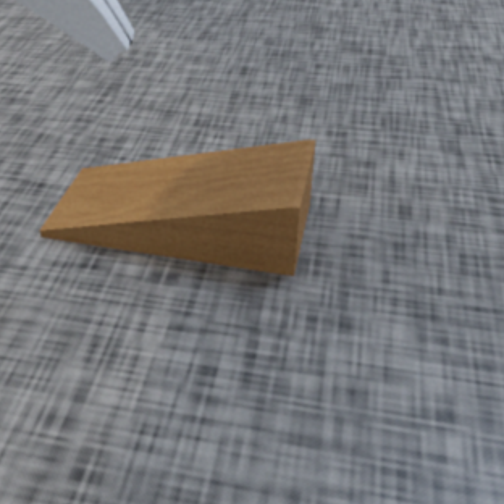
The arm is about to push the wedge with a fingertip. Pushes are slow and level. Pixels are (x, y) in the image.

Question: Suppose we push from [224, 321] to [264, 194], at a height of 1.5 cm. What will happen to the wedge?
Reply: It slides, and turns counterclockwise by about 25° (seen from above).

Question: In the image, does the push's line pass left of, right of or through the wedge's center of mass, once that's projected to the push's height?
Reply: Right of it

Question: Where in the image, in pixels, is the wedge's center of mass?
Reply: [209, 203]
